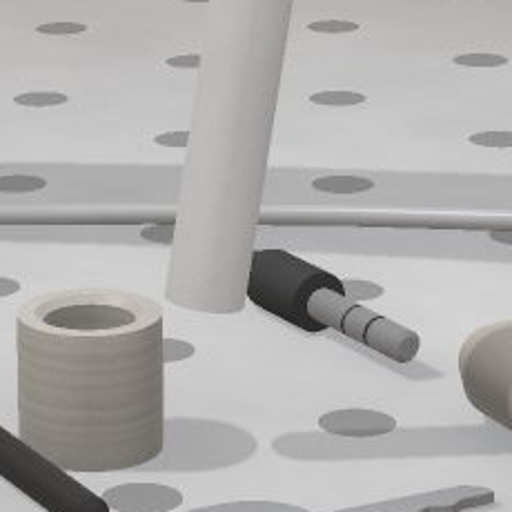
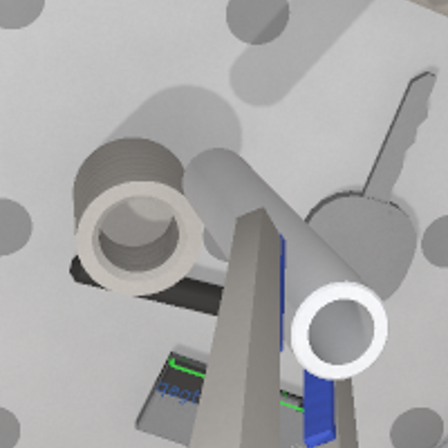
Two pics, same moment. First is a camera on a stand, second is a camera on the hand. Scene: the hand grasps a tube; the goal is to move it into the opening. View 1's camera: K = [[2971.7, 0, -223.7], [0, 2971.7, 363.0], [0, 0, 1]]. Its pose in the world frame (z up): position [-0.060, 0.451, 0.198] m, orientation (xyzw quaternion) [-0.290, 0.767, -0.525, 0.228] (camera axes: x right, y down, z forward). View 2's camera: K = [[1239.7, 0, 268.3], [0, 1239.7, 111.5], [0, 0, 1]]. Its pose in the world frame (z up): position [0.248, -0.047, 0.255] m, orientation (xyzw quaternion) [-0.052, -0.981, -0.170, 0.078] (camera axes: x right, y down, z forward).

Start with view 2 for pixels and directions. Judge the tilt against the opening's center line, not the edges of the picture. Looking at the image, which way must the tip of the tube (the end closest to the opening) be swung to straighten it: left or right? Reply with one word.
right

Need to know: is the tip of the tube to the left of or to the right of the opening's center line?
right

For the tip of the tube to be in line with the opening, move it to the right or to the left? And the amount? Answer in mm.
left, 17.8 mm

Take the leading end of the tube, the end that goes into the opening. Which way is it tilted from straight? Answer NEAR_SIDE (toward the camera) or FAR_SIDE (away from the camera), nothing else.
FAR_SIDE

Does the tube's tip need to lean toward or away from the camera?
It needs to lean toward the camera.

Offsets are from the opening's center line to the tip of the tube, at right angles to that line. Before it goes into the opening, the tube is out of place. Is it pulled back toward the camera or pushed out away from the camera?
Pulled back

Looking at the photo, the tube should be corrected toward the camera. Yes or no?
No
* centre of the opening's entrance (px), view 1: [89, 311]
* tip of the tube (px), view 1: [204, 301]
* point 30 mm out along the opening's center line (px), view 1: [87, 146]
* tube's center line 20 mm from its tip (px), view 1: [221, 190]
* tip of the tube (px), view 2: [216, 181]
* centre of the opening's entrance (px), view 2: [139, 239]
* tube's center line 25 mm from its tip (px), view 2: [243, 214]
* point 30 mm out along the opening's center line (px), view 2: [152, 309]
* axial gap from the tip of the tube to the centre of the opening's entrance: 2.1 mm
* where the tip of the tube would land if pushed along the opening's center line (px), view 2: [215, 177]
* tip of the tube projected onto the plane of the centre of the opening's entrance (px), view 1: [204, 313]

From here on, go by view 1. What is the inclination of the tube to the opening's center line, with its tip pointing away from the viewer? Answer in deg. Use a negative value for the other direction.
-4
